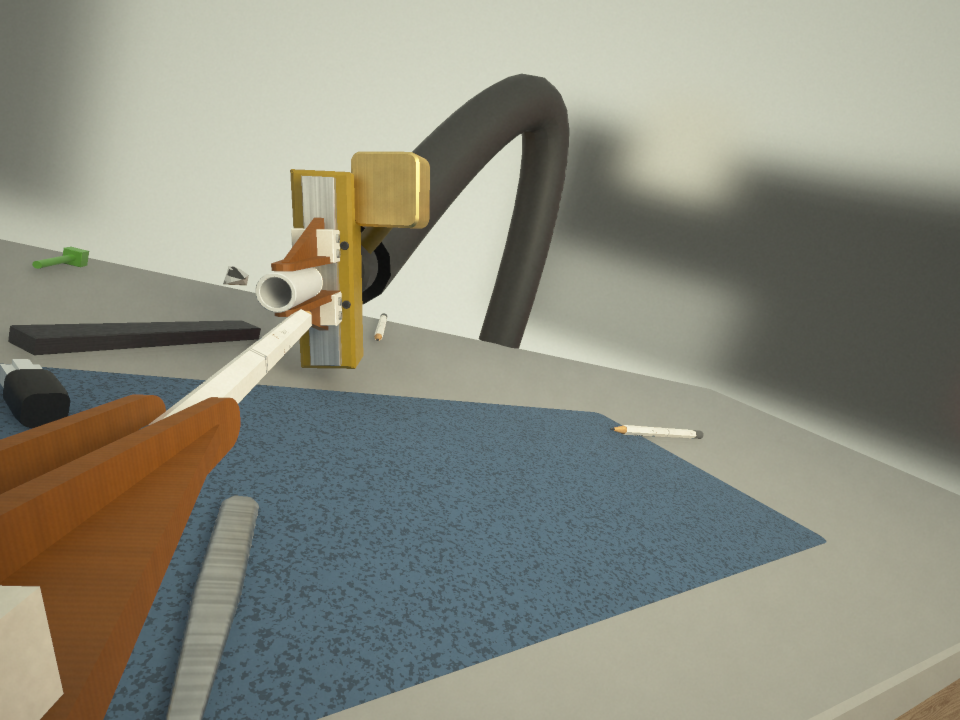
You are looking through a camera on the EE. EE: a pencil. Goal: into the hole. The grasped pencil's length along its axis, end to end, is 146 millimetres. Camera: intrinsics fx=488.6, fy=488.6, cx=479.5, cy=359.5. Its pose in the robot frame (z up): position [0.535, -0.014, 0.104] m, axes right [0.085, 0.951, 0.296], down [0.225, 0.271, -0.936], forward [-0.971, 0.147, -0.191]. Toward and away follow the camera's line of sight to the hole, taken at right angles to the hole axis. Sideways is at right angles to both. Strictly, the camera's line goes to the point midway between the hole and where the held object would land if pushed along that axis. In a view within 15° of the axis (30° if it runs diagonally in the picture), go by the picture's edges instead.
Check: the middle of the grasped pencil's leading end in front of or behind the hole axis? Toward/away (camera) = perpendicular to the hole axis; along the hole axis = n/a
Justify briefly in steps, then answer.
Leading end at (310, 312), hole at (275, 293)
Gap along the axis ≈ 0.2 mm
Pushed straight in, it lands at (310, 312)
Its miss has a component of 20.3 px toward the viewer
Scale that way ≈ 2.37 px/mm
Offset = 20.3 / 2.37 = 8.6 mm
So: in front
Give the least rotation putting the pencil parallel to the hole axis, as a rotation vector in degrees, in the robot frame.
[0, 1, -4]
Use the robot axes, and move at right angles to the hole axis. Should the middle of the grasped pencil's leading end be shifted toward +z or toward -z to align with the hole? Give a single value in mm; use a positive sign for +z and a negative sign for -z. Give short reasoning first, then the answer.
Move toward the bottom of the picture ≈ -13.1 mm, along [-0.02, 0.68, -0.74]
Move away from the viewer ≈ 8.5 mm, along [-0.02, -0.74, -0.67]
z: -13.1 × -0.74 + 8.5 × -0.67 = 4.0 mm
So: 4.0
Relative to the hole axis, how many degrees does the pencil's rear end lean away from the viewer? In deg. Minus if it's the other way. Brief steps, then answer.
If it were straight, the pencil would be seen about 17° from end-on
It's seen about 14° from end-on
Its rear end leans 17 - 14 = 3° toward the viewer, so its leading end points away from the viewer
So: -3
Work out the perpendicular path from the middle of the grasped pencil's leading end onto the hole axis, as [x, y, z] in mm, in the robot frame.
[0.1, -15.1, 3.8]
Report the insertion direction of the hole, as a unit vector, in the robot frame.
[-1.00, 0.00, 0.03]
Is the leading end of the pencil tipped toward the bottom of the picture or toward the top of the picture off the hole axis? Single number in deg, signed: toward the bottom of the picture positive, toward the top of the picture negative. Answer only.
-2
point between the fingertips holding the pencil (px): (194, 413)
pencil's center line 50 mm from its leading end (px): (281, 337)
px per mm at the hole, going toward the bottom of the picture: 2.5
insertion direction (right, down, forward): [-0.08, -0.26, 0.96]
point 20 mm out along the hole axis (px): (258, 299)
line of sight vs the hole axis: 19 degrees
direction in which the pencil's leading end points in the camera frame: [-0.15, -0.26, 0.95]
